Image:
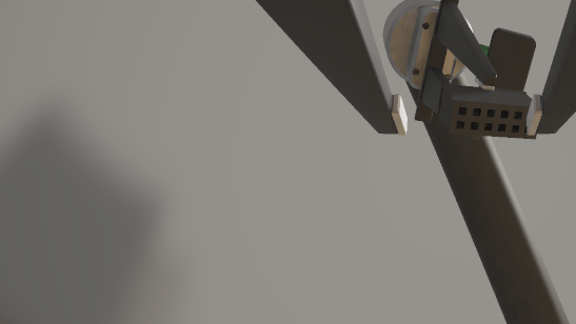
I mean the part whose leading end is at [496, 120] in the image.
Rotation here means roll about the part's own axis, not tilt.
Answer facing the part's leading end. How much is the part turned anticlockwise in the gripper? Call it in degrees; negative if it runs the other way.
5
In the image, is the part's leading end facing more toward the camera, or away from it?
toward
